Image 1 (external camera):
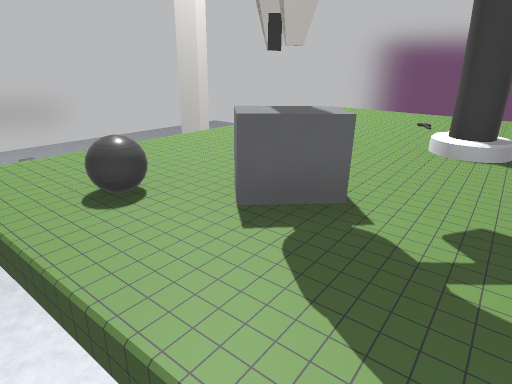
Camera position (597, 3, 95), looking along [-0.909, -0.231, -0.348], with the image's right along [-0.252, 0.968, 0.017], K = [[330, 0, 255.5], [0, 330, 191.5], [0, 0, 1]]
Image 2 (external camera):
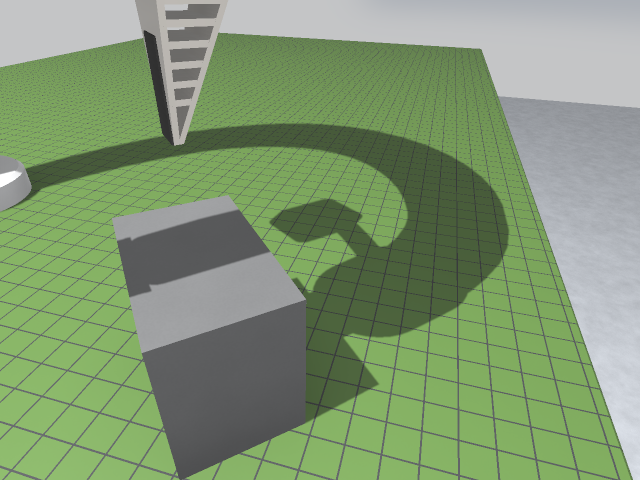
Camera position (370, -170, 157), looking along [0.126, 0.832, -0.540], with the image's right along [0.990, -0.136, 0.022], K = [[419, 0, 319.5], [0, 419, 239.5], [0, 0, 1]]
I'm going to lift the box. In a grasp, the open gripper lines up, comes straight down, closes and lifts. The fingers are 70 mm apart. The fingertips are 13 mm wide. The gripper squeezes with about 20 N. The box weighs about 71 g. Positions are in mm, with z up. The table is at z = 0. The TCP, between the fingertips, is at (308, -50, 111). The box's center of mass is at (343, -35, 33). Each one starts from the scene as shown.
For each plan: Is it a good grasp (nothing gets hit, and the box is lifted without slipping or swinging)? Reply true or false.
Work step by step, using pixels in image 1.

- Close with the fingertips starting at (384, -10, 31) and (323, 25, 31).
Open fingertips: (315, 172) and (366, 155)
Their height above the table: 31 mm
Way in: clear.
The fingers overlap it by 36 mm from their tips.
They meet a corner or a slope.
That's too steep for friction to hold.
Answer: false

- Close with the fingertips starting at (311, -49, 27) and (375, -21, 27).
Open fingertips: (279, 150) and (300, 173)
Their height above the table: 27 mm
Way in: clear.
The fingers overlap it by 40 mm from their tips.
Width at the pads: 51 mm
Once gripped, the pads press on it head-on.
Weight: about 71 g
Center of mass: (288, 152), 1 mm horizontally from the middle of where it's gripped
The pads can hold that.
Answer: true

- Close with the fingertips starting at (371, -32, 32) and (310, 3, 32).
Open fingertips: (286, 163) and (339, 149)
Their height above the table: 32 mm
Way in: a finger hits the box at (286, 114).
Answer: false
